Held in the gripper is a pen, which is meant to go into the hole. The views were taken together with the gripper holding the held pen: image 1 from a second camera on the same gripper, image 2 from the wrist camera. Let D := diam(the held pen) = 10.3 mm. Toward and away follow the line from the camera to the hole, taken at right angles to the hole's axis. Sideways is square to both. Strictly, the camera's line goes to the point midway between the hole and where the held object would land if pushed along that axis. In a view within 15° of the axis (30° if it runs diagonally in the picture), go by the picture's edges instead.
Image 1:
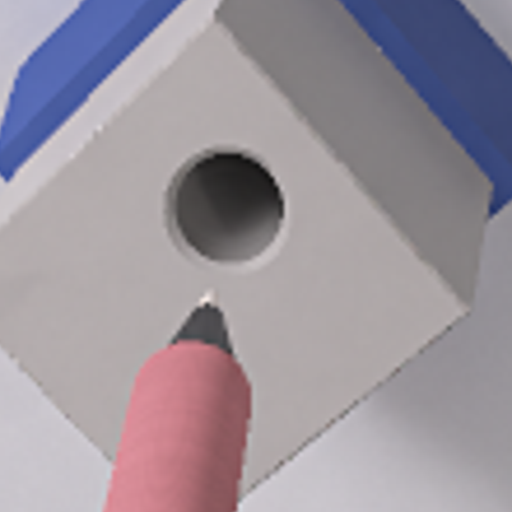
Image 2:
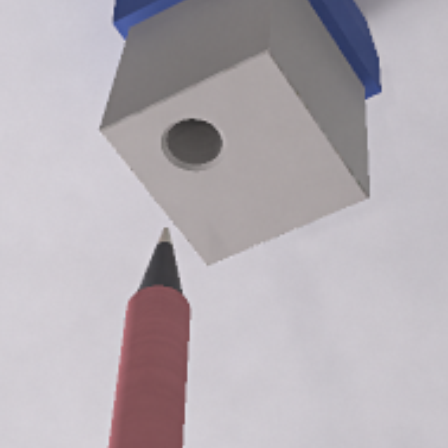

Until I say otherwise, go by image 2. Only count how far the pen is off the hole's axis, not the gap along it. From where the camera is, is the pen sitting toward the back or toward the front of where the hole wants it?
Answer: front
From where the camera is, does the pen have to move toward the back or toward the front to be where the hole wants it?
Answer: back
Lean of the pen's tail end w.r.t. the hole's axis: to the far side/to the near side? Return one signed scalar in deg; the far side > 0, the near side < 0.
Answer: -4
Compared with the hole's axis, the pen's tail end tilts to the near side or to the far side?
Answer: Near side
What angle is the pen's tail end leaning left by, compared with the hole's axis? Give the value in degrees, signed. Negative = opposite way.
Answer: -3
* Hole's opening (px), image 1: (227, 212)
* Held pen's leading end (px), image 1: (212, 295)
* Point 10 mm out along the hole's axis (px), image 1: (212, 246)
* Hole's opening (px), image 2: (193, 144)
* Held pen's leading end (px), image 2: (166, 229)
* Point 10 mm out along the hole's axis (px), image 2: (188, 175)
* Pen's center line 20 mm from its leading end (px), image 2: (159, 306)
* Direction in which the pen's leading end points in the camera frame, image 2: [-0.03, -0.45, 0.89]
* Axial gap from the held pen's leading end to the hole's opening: 0.0296 m
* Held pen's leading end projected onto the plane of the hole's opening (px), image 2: (184, 130)
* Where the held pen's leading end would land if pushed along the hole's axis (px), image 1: (256, 189)
